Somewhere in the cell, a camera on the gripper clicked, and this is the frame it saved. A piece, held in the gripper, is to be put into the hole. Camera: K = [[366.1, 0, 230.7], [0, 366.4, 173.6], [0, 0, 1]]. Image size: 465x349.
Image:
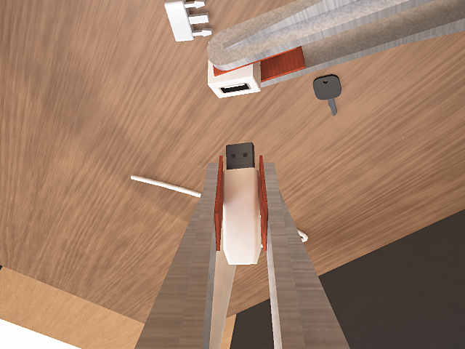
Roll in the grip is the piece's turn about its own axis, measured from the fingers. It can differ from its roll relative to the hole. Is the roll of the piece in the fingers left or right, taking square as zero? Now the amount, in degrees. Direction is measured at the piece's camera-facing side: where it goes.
Left, 13 deg
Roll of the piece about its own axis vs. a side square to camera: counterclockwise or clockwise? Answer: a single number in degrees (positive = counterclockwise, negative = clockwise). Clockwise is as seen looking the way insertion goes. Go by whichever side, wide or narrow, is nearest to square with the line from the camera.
+13
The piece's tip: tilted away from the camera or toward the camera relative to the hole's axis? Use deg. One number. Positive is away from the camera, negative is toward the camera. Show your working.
If it were straight, the piece would be seen about 70° from end-on
It's seen about 68° from end-on
Its back end leans 70 - 68 = 2° toward the camera, so its tip points away from the camera
=> +2
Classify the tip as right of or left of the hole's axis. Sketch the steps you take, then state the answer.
Tip at [240, 145], hole at [234, 88]
Gap along the axis ≈ 27.4 mm
Pushed straight in, it lands at [240, 89]
Its miss has a component of 5.2 px right
Scale that way ≈ 2.16 px/mm
Offset = 5.2 / 2.16 = 2.4 mm
=> Right
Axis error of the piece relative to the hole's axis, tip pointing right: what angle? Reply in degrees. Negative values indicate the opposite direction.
-1
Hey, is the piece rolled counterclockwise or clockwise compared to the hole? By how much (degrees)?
Clockwise, 5 deg
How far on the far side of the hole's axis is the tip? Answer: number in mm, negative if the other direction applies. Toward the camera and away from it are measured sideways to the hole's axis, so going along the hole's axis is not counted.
+1.3
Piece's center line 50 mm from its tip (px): [242, 260]
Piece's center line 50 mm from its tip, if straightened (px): [240, 260]
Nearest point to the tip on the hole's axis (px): [234, 144]
